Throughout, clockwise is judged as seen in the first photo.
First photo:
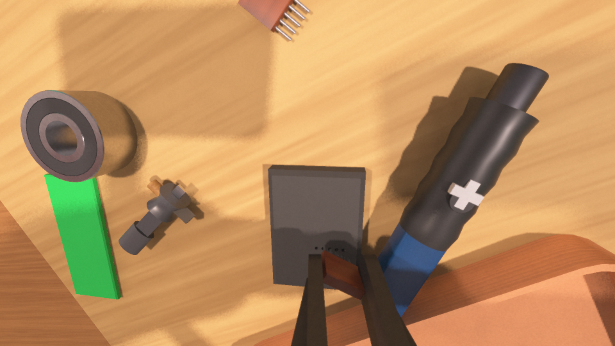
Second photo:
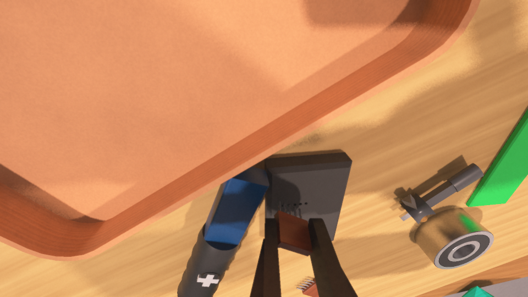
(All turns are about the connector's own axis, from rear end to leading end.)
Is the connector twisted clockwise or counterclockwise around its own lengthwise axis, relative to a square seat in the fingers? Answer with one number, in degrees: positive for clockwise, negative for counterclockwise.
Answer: 28
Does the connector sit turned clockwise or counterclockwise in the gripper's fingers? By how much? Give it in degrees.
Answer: 28 degrees clockwise
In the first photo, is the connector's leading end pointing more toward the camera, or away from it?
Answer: away
